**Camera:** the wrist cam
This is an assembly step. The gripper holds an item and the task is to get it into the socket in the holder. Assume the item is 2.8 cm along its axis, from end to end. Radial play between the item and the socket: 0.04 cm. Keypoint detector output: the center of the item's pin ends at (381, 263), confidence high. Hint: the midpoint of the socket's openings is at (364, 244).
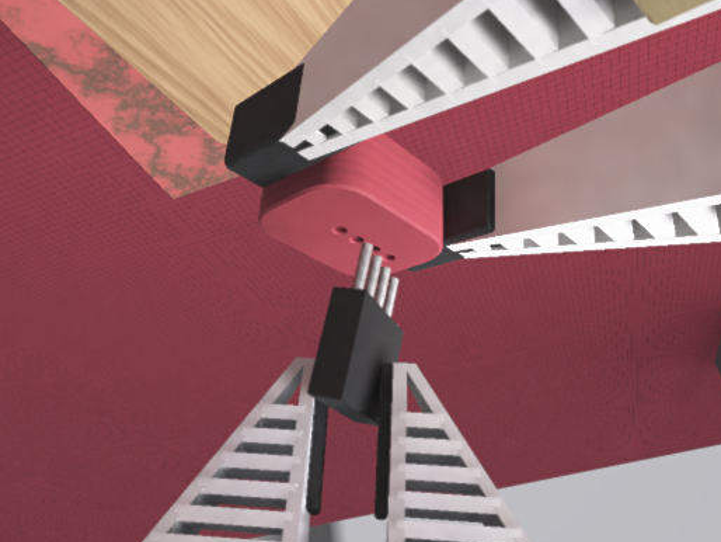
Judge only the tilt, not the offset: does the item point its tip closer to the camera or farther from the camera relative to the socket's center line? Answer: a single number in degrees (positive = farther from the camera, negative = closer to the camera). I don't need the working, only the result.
-5
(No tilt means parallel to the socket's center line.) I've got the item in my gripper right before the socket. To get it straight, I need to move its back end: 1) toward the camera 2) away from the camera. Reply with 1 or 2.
1
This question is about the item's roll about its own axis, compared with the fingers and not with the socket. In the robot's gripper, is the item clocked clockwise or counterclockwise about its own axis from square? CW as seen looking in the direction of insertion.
counterclockwise
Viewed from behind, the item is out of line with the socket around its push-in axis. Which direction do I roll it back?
Counterclockwise
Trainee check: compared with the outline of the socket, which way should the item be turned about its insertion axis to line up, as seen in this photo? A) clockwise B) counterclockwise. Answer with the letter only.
B
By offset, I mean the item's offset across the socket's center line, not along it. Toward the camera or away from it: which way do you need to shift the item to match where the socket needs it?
Away
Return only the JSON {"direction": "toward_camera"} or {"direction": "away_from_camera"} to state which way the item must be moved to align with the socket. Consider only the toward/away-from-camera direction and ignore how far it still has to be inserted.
{"direction": "away_from_camera"}
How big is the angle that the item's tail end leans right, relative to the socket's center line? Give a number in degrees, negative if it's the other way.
-9
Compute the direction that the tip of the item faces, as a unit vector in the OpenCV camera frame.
[0.23, -0.92, 0.33]
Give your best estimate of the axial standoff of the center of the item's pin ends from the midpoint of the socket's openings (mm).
11.6 mm
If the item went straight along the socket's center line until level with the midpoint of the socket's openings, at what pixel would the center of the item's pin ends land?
(383, 208)
